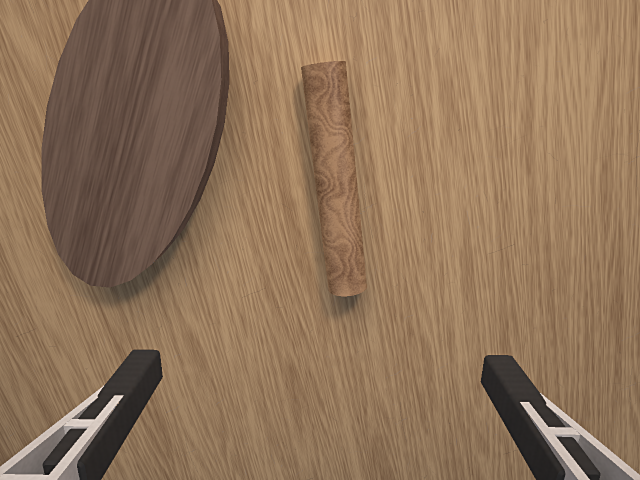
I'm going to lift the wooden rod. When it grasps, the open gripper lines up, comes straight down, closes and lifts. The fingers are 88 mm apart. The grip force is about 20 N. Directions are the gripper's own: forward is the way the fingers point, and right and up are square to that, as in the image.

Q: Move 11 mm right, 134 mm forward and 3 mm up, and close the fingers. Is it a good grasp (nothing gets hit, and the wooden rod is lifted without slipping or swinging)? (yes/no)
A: yes

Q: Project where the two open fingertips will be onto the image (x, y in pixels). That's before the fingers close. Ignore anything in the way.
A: [265, 224] and [418, 226]

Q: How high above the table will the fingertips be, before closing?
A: 9 mm
